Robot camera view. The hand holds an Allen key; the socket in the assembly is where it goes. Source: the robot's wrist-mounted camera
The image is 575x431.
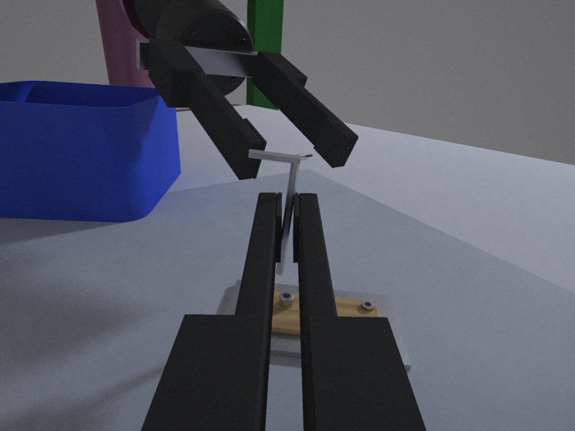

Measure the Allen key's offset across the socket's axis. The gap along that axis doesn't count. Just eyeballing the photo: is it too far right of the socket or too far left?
It's too far left.
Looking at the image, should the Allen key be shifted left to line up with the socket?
No
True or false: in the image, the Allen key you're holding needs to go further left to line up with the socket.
False
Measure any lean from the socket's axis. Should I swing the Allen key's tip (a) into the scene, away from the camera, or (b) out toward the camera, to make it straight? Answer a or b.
a
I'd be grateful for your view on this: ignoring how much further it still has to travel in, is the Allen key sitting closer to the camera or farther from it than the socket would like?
closer
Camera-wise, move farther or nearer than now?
Farther
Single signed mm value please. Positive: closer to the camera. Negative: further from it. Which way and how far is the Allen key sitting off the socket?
1.4
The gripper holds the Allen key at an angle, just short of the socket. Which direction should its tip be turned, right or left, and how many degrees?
Right, 4 degrees
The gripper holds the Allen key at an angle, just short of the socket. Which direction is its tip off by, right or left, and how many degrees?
Left, 4 degrees
